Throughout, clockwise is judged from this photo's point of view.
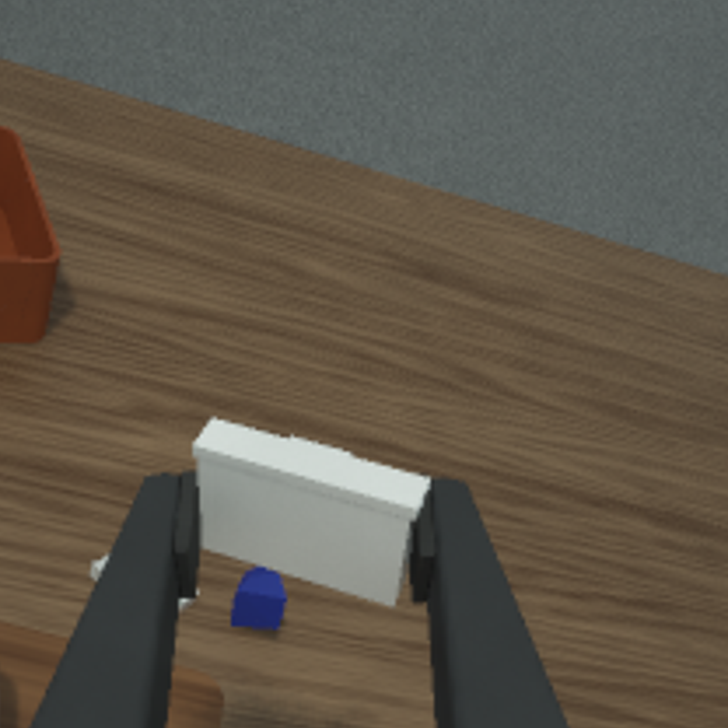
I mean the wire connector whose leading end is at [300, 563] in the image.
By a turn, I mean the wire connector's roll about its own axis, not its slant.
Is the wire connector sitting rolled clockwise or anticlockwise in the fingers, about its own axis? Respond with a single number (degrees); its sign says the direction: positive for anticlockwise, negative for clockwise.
-19.0
